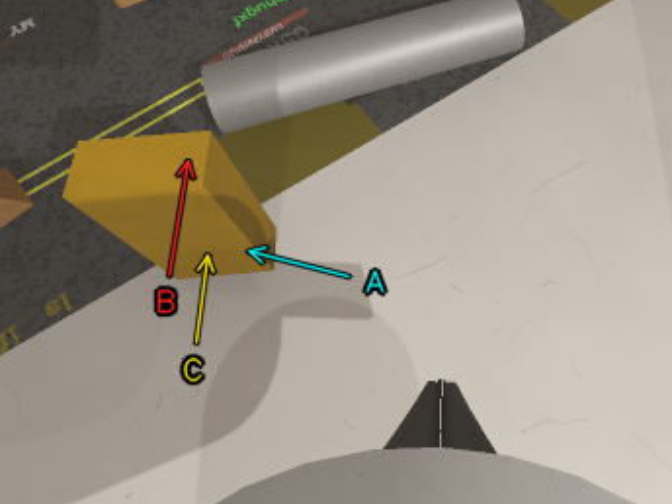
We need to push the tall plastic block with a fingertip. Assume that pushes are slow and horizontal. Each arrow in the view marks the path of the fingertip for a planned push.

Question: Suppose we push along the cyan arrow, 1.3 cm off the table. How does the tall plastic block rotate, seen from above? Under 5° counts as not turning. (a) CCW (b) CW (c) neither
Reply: c
